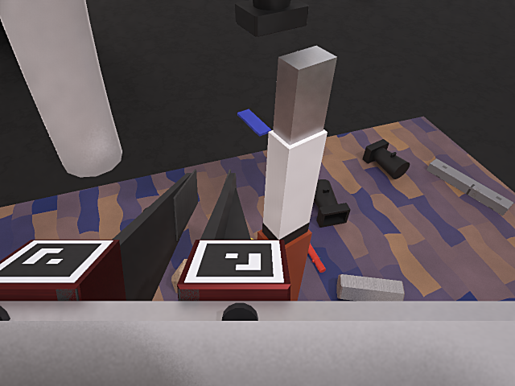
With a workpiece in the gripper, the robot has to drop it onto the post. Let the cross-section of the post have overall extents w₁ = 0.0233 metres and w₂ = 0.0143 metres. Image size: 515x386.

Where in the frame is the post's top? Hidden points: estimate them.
x=307, y=57

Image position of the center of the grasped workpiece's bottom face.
x=271, y=24

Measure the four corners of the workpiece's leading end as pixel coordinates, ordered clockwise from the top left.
x=234, y=22, x=284, y=12, x=308, y=25, x=255, y=37

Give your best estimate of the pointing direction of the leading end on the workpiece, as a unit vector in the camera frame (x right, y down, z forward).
[-0.01, 0.72, 0.69]

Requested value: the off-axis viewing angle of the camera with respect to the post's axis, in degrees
65°

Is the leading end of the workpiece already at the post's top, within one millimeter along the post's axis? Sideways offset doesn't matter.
yes

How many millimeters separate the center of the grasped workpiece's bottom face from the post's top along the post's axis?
0.7 mm

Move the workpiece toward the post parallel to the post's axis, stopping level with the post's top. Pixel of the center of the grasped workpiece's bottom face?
x=271, y=25

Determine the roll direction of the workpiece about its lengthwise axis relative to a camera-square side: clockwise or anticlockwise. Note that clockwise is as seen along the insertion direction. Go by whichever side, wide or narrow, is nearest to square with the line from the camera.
anticlockwise

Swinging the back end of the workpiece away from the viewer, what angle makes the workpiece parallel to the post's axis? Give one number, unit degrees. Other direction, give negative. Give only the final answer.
-1

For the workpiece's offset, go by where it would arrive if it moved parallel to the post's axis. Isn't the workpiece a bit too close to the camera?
No

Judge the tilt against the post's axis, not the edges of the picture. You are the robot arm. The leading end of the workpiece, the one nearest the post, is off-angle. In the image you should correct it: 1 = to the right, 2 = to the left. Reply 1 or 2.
2

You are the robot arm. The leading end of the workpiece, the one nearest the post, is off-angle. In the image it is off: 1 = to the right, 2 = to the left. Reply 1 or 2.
1

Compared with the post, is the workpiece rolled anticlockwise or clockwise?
clockwise

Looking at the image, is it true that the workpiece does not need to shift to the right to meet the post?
No

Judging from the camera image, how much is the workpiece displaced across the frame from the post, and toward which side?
19.3 mm toward the left

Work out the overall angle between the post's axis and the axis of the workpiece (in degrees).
2°
